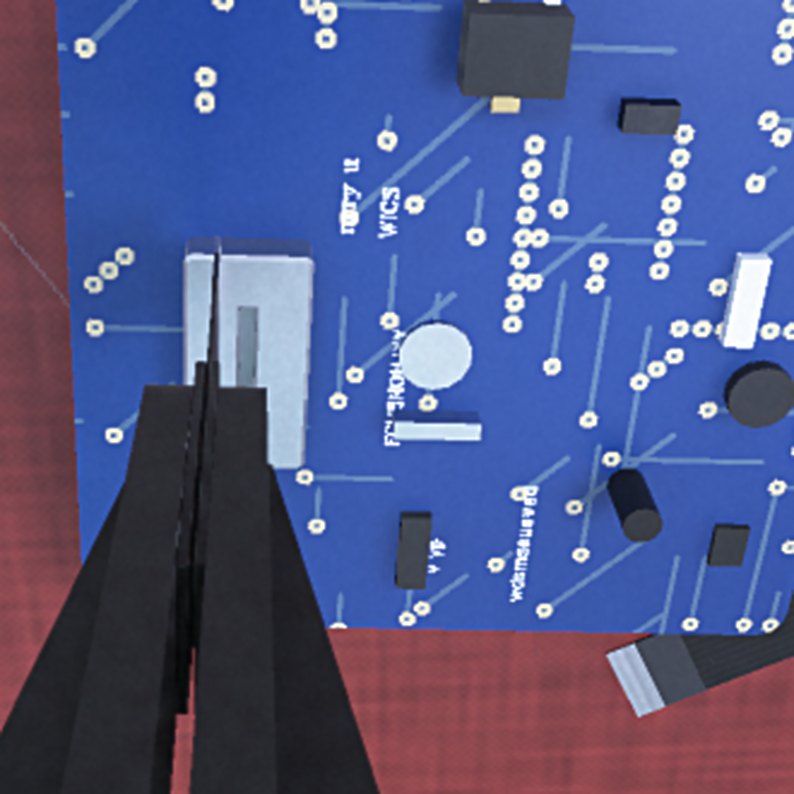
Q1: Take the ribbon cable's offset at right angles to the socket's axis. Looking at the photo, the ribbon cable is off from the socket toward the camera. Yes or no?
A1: Yes
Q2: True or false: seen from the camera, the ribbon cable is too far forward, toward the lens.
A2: True
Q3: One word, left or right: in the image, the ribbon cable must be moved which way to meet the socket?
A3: right
